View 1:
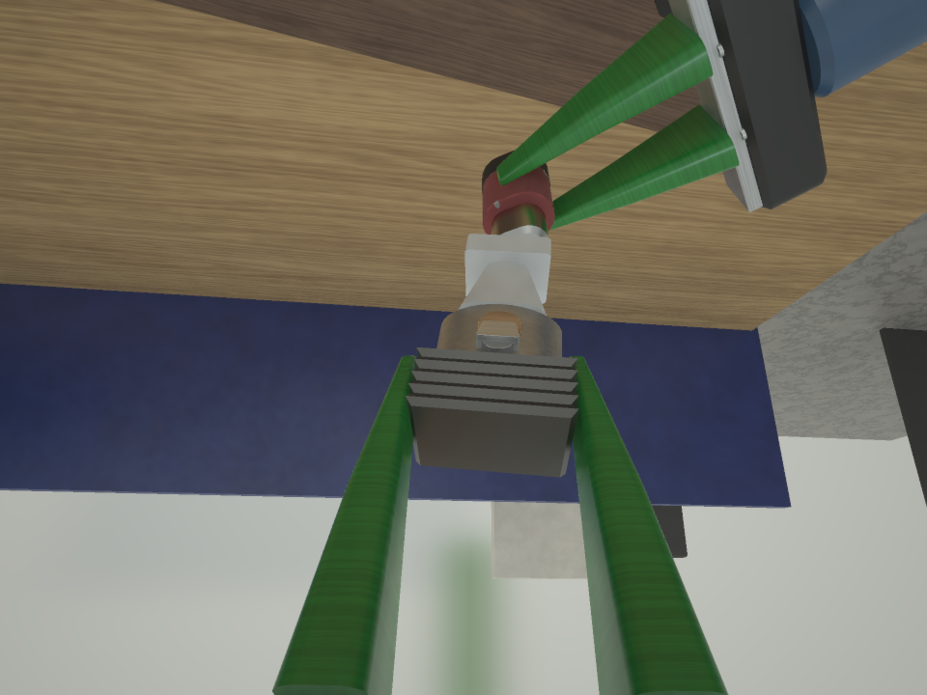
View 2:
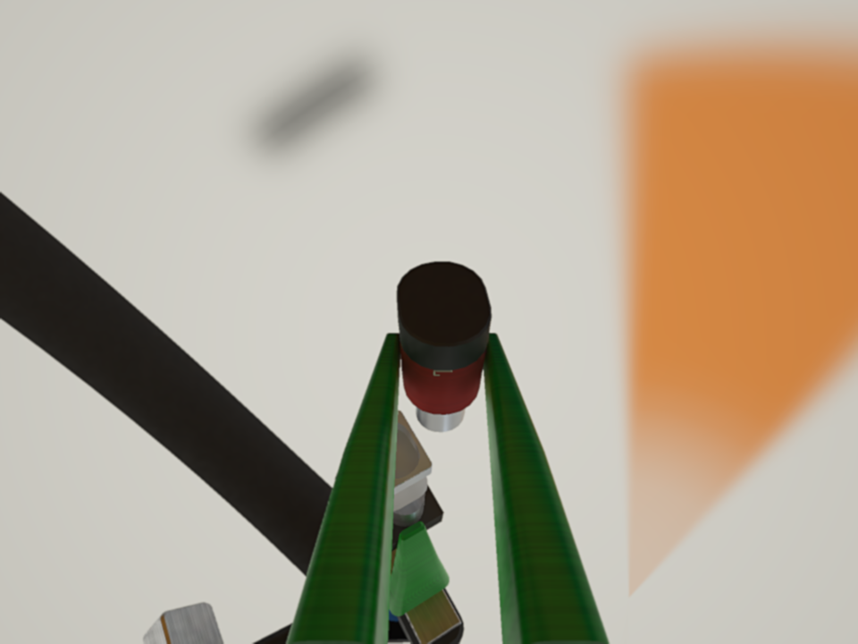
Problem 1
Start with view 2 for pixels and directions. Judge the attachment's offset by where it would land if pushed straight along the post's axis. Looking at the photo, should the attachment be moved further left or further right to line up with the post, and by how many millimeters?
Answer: Further right, 16.5 mm
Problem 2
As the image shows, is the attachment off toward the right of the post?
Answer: No
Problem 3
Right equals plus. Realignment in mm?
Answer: 16.5 mm
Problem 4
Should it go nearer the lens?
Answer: No
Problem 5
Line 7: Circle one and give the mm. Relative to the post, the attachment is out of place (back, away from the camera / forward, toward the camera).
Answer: Forward, toward the camera, 1.9 mm
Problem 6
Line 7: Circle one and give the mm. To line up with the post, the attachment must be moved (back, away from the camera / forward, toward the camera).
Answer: Back, away from the camera, 1.9 mm
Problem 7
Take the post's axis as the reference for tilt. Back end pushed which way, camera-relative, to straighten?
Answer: Toward the camera.
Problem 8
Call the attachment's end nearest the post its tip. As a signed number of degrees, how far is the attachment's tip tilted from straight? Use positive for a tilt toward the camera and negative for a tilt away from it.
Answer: +6°
